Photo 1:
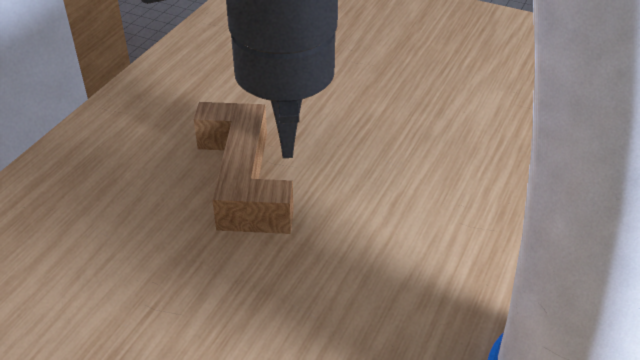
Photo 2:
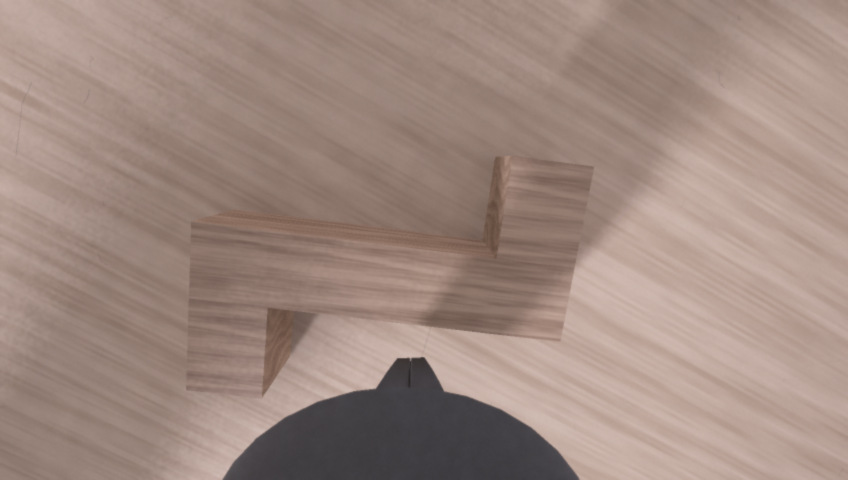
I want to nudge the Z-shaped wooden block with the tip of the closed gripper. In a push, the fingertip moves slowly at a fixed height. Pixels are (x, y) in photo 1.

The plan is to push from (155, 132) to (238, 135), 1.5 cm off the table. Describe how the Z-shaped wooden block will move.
It slides, and turns clockwise by about 20° (seen from above).
